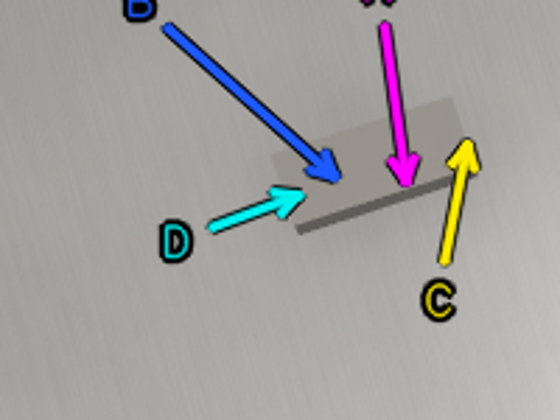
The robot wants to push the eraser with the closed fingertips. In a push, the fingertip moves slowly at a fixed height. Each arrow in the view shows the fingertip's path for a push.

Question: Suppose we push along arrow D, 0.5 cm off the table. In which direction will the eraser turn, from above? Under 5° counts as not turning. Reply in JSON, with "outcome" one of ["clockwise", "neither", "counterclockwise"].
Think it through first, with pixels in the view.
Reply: The push goes from (212, 227) to (298, 195).
In the view, it goes mostly right.
The center of mass is at (374, 166).
The push's line passes through the center of mass.
Pushing right, through the center of mass, slides it with almost no turn.
Answer: {"outcome": "neither"}
